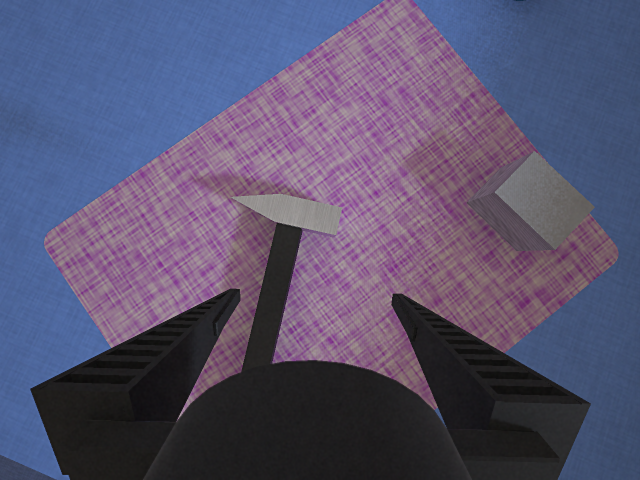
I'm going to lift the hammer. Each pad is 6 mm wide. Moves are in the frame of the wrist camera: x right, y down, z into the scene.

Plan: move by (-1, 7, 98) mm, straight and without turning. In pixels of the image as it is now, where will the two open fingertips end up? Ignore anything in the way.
(275, 277) and (357, 280)

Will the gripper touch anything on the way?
No
